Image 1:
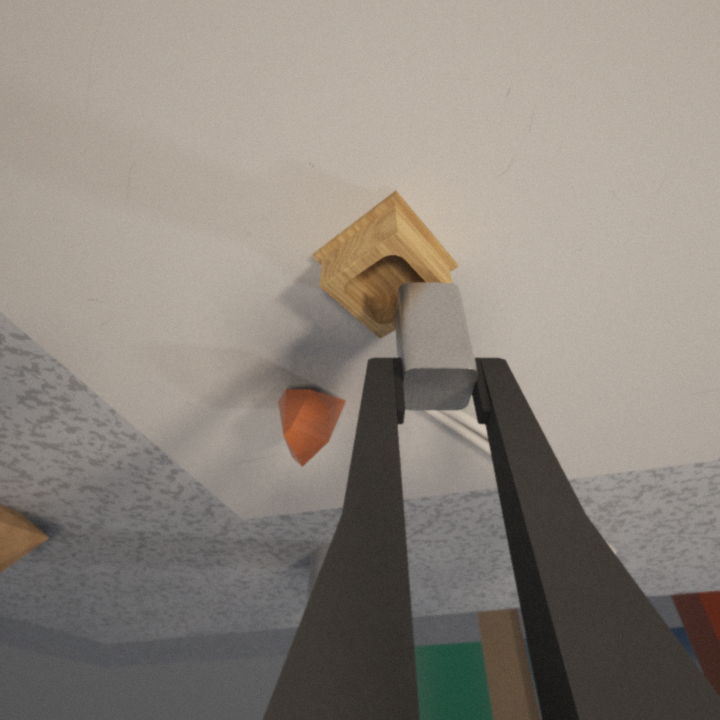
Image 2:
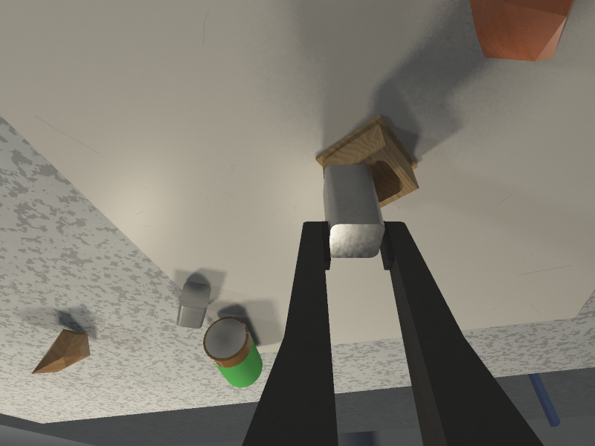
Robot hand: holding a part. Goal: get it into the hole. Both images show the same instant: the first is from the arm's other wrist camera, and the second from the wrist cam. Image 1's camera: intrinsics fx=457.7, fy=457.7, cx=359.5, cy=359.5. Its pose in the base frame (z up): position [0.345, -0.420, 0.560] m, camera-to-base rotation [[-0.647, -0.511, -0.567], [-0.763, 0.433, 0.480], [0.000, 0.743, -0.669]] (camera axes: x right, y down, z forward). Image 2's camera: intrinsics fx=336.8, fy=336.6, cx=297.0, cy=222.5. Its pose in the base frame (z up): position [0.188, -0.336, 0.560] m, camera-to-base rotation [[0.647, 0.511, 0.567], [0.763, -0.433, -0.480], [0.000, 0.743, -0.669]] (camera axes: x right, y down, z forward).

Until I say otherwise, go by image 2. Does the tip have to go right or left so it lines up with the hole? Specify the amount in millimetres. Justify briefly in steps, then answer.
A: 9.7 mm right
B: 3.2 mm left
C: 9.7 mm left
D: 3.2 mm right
Tip at (346, 182), hole at (372, 185)
Gap along the axis ≈ 2.0 mm
Pushed straight in, it lands at (345, 179)
Its miss has a component of 25.0 px left
Scale that way ≈ 2.57 px/mm
Offset = 25.0 / 2.57 = 9.7 mm
Answer: A
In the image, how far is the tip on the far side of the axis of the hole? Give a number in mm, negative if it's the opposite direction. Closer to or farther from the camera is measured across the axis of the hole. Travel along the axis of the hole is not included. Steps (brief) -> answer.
Image 2: tip at (346, 182), hole at (372, 185)
Image 1: tip at (426, 305), hole at (388, 292)
Let g be the gap along the axis, d the offset away from image 2's camera, and s the offset to the right in image 2
s ≈ -9.7 mm
In image 2 it looks -3.5 mm out along the axis: 0.68 g + 0.73 d + 0.04 s = -3.5
In image 1 it looks 4.7 mm out along the axis: 0.64 g - 0.76 d + 0.13 s = 4.7
Solving: g = 2.0 mm, d = -6.1 mm
Answer: -6.1
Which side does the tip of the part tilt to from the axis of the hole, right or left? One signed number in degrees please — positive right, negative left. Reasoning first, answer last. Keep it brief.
Tip at (346, 182)
30 mm back along its center line: (355, 241)
If it were straight, that would be at (354, 243)
The difference has a component of 0.8 px right
At about 3.08 px/mm, that's 0.8 / 3.08 = 0.3 mm
Its back end leans asin(0.3 / 30) = 1° that way, so its tip points left
Answer: -1
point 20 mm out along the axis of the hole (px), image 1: (391, 342)
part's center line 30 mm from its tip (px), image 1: (437, 390)
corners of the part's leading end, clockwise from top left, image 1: (397, 282), (461, 282), (451, 327), (394, 327)
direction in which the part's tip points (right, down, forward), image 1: [0.00, -0.76, 0.65]
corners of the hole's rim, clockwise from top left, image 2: (336, 183), (381, 156), (407, 188), (363, 210)
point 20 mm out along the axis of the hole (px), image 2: (380, 222)
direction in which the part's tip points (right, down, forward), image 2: [0.00, -0.72, 0.69]
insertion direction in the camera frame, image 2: [0.00, -0.74, 0.67]
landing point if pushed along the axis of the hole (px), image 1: (425, 301)
